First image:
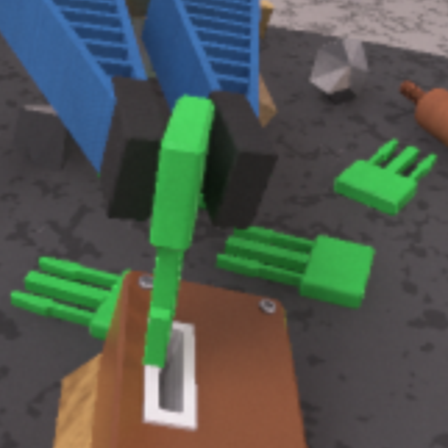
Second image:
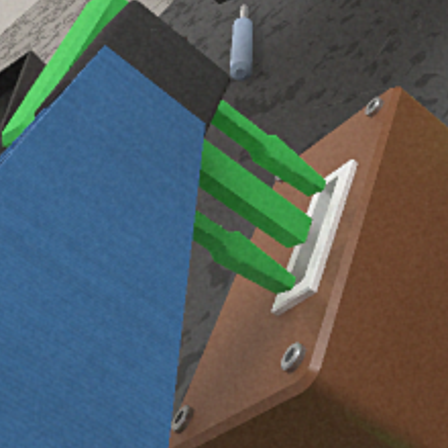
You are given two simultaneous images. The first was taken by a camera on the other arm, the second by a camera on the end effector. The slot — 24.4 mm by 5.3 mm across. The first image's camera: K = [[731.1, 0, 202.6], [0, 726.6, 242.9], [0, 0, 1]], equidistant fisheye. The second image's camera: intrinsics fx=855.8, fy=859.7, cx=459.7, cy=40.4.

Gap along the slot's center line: 3.4 mm
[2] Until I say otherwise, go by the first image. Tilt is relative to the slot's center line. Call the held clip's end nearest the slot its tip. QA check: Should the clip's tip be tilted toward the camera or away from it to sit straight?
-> The tip should be tilted 5.1° away from the camera.
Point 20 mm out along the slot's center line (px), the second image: (223, 164)
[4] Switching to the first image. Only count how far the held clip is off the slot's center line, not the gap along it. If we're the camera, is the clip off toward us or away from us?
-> away from us
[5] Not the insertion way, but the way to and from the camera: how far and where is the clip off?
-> 4.4 mm too far from the camera
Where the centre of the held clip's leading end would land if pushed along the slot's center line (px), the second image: (317, 246)
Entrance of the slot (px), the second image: (313, 230)
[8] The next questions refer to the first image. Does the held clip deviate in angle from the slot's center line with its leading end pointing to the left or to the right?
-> Right
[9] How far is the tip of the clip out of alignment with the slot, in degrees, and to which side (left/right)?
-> 9.5 degrees, right
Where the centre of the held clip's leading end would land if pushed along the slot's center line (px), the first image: (156, 346)
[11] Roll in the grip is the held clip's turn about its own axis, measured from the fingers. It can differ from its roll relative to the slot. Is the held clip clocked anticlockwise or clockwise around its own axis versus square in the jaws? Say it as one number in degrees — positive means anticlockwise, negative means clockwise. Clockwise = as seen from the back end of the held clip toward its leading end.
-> -19.3
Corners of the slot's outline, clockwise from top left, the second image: (322, 186), (339, 174), (303, 280), (284, 292)
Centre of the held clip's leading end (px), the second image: (301, 234)
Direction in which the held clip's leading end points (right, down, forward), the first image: [-0.14, 0.86, 0.49]
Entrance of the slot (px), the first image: (171, 367)
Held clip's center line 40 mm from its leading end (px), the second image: (108, 96)
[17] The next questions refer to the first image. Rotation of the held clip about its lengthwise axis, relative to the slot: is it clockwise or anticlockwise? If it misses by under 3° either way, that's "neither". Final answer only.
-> Clockwise
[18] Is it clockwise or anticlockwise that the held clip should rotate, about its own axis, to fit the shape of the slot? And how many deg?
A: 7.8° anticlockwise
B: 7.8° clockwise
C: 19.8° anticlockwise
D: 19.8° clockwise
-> A
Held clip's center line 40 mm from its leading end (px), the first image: (184, 162)
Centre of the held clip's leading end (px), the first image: (160, 335)
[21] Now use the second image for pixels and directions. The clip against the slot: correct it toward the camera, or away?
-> away
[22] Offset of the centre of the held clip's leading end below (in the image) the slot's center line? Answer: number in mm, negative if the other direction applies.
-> +1.8
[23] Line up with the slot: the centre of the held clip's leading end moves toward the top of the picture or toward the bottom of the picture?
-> Up
